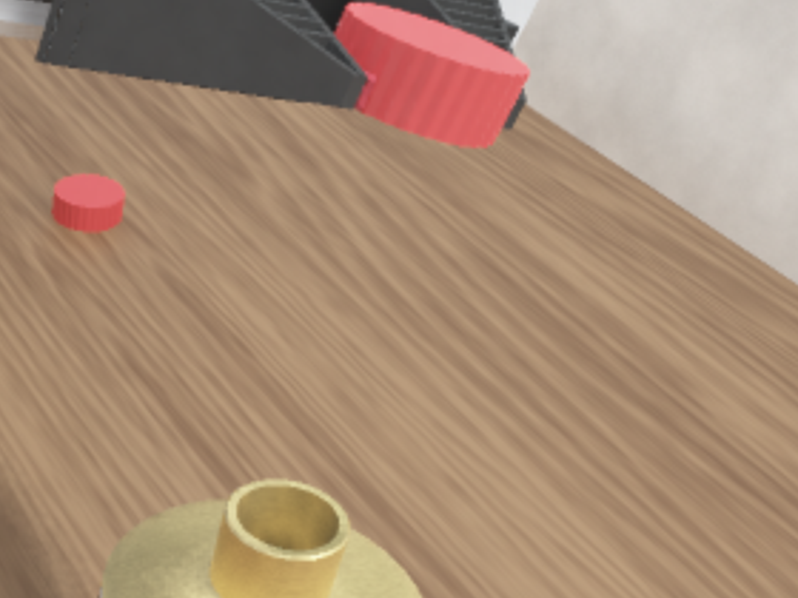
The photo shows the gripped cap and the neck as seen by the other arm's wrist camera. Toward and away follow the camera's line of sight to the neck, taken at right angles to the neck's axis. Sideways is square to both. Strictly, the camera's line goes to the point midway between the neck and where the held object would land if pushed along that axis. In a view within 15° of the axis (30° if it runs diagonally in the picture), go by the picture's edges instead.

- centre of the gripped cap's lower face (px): [404, 109]
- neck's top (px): [287, 516]
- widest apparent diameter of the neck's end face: 123 px
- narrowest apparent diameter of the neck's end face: 74 px
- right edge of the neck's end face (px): [348, 531]
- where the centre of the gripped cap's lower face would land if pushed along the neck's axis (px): [287, 516]
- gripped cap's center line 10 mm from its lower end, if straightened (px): [421, 46]
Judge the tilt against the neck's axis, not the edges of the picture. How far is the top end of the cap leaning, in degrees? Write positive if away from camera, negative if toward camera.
+12°
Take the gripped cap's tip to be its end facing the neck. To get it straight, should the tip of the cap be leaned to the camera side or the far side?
Lean it 12° to the far side.
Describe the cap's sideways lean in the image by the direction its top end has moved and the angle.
Right, 10°
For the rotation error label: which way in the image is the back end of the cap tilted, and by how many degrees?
Right, 10°
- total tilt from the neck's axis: 16°
